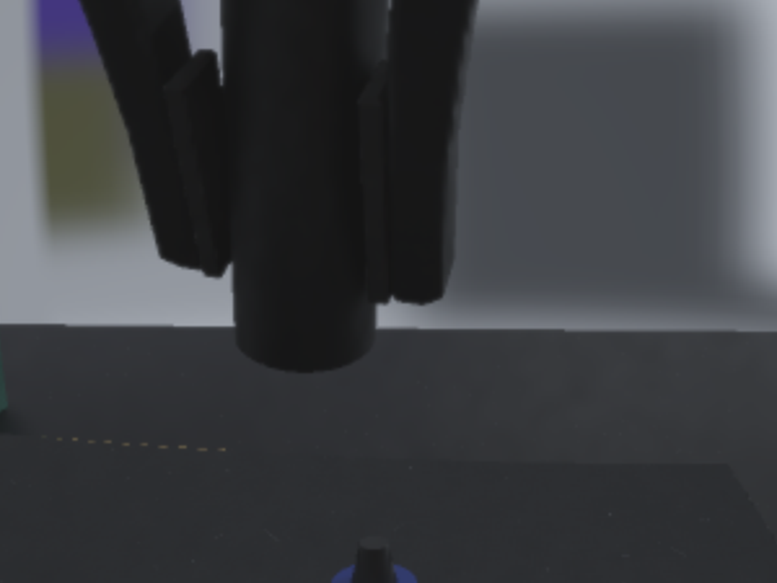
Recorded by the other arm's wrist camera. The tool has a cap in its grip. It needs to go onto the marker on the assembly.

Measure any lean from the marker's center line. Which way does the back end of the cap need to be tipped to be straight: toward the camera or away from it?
The back end needs to be tipped away from the camera.
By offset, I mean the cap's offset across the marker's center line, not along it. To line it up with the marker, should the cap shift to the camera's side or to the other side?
the camera's side
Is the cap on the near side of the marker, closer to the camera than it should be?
No
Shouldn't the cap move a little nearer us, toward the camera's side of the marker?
Yes
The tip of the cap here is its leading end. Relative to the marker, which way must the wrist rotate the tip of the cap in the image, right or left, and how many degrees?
Right, 3 degrees
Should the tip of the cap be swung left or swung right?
It should be swung right.
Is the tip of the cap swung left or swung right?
It's swung left.
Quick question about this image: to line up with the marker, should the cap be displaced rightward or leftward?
It should be displaced rightward.
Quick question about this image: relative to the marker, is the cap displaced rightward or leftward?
It's displaced leftward.
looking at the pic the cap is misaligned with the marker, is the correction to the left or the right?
to the right
